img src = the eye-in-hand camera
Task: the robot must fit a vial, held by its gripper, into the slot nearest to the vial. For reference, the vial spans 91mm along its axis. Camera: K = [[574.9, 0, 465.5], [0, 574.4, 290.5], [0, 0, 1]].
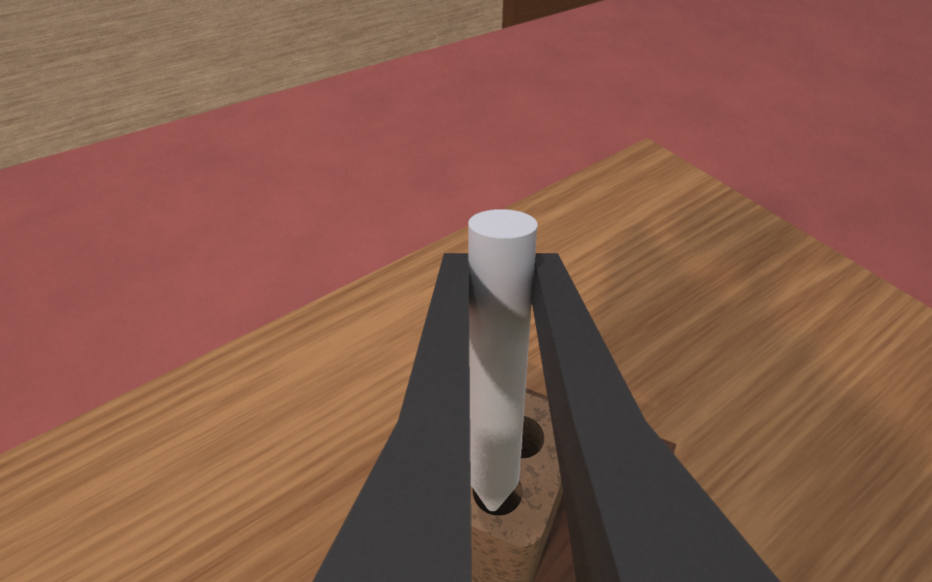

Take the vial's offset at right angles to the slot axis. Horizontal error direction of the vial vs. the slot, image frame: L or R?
L

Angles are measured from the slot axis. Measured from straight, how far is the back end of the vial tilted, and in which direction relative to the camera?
17°, away from the camera

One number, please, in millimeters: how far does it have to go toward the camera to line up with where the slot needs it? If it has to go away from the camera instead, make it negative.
-6.2 mm
